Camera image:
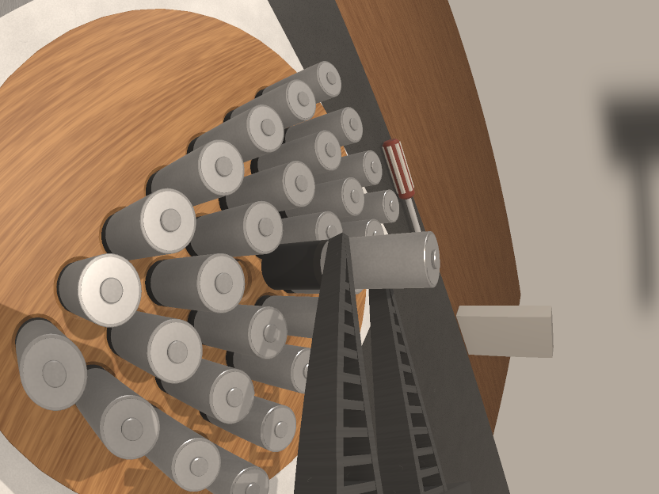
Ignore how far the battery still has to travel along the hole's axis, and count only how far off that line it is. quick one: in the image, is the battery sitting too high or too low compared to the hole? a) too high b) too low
a

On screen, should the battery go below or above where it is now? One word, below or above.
below

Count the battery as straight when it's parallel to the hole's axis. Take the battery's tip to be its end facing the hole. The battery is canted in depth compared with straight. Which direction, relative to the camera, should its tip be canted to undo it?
Away from the camera

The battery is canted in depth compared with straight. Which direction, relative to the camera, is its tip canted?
Toward the camera

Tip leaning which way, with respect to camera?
Toward the camera.
